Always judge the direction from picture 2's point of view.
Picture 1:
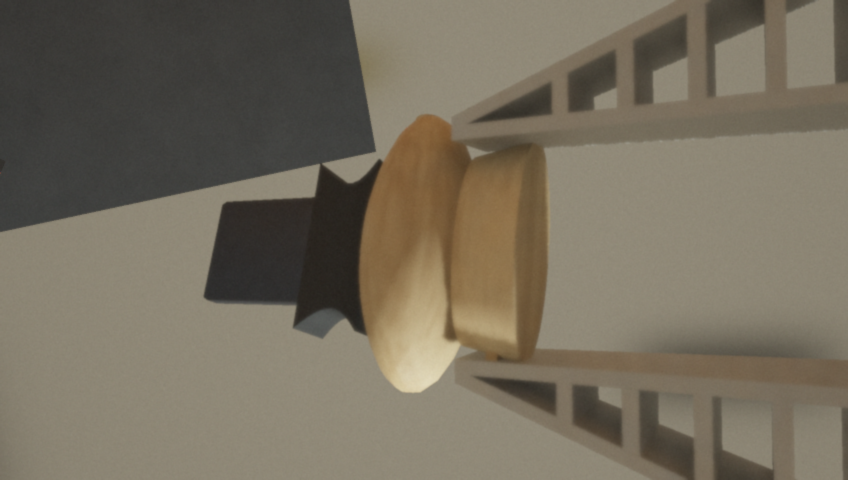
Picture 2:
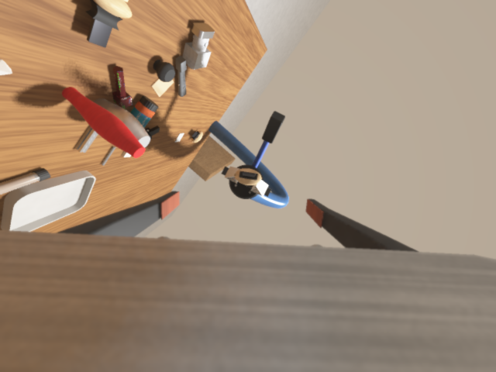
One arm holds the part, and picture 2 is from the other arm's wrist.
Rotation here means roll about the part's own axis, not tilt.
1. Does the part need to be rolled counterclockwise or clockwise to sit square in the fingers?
clockwise
